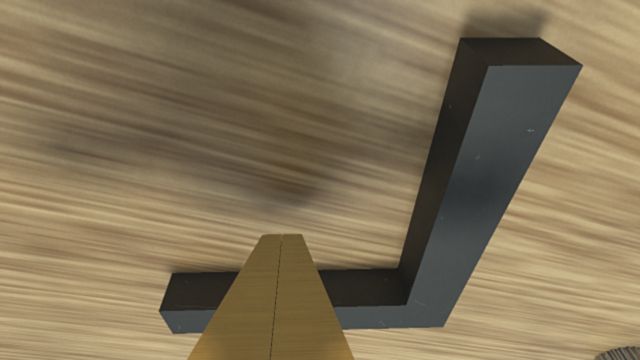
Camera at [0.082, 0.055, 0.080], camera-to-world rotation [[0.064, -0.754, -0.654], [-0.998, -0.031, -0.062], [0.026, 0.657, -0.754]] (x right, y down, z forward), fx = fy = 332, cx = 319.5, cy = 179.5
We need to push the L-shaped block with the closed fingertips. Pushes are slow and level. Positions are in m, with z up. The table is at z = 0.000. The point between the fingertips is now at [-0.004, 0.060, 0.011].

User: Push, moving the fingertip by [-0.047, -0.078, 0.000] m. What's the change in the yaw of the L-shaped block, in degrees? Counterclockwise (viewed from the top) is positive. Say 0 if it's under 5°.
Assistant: 0
